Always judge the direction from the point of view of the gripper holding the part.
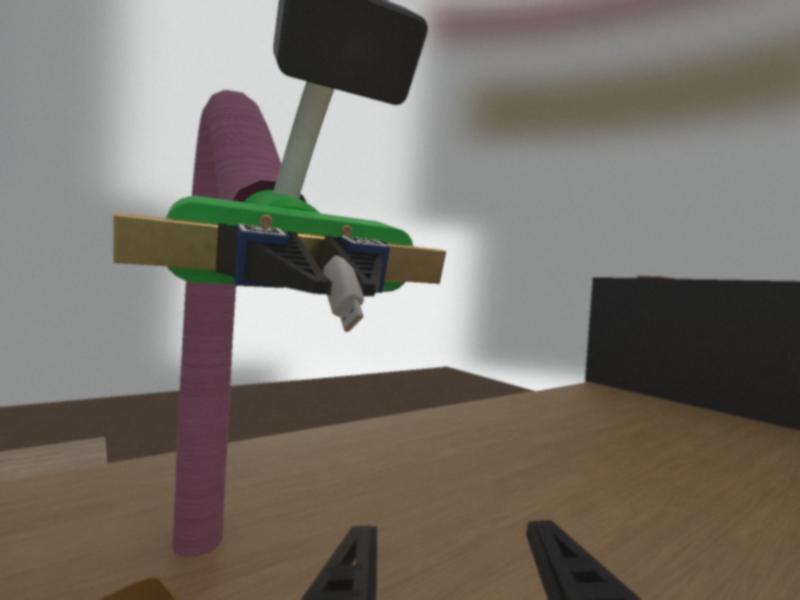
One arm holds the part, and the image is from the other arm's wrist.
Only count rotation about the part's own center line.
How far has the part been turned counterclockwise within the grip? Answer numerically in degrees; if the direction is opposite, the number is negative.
24
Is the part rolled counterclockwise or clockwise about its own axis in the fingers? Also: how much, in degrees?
Counterclockwise, 24°
